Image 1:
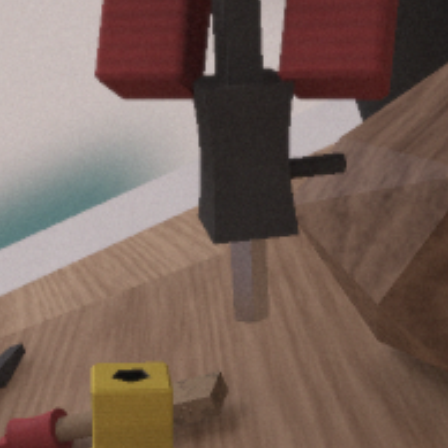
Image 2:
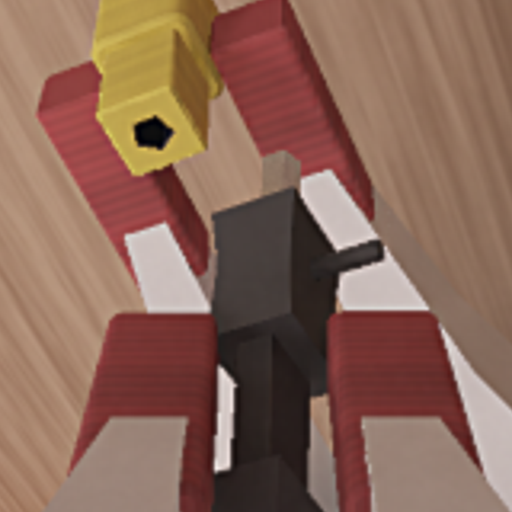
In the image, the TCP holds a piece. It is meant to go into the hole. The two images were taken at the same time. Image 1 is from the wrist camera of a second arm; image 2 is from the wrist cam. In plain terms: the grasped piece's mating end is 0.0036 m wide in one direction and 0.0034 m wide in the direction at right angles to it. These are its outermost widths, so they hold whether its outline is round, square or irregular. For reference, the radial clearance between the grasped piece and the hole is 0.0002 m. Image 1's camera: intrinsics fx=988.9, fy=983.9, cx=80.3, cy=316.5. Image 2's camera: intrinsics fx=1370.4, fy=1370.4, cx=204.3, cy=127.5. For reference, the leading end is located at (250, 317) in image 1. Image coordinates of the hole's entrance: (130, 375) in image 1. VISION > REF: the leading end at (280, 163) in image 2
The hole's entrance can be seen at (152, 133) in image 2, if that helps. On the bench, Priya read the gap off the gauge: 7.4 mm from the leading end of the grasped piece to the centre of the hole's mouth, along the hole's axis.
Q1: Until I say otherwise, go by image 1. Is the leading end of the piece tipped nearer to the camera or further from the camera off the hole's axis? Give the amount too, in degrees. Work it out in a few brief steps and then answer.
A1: If it were straight, the piece would be seen about 73° from end-on
It's seen about 68° from end-on
Its tail end leans 73 - 68 = 5° nearer to the camera, so its leading end points further from the camera
=> 5 degrees further

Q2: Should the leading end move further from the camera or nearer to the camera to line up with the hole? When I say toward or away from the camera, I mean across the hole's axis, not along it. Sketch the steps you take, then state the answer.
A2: Image 1: leading end at (250, 317), hole at (130, 375)
Image 2: leading end at (280, 163), hole at (152, 133)
Let g be the gap along the axis, d the offset away from image 1's camera, and s the offset to the right in image 1
s ≈ 12.5 mm
In image 1 it looks 5.8 mm out along the axis: 0.94 g + 0.35 d - 0.02 s = 5.8
In image 2 it looks 1.7 mm out along the axis: 0.59 g - 0.73 d - 0.35 s = 1.7
Solving: g = 7.3 mm, d = -2.4 mm
=> Further

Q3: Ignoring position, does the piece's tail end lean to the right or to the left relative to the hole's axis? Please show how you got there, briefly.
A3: Leading end at (250, 317)
20 mm back along its center line: (241, 122)
If it were straight, that would be at (255, 119)
The difference has a component of 15.1 px to the left
At about 10.6 px/mm, that's 15.1 / 10.6 = 1.4 mm
Its tail end leans asin(1.4 / 20) = 4° that way, so its leading end points to the right
=> Left

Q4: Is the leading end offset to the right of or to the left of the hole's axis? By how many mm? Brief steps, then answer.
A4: Leading end at (250, 317), hole at (130, 375)
Gap along the axis ≈ 7.4 mm
Pushed straight in, it lands at (249, 384)
Its miss has a component of 118.4 px to the right
Scale that way ≈ 9.48 px/mm
Offset = 118.4 / 9.48 = 12.5 mm
=> 12.5 mm right
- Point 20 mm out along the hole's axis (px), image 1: (128, 192)
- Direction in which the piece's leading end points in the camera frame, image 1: [0.11, 0.93, 0.36]
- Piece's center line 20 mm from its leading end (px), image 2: (275, 326)
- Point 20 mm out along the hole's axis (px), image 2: (140, 267)
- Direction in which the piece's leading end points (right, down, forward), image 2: [0.07, -0.66, 0.75]
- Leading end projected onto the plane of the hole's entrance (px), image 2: (279, 118)

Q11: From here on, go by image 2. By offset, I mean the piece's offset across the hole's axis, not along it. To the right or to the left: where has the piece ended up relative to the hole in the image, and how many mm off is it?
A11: To the right, 12.5 mm
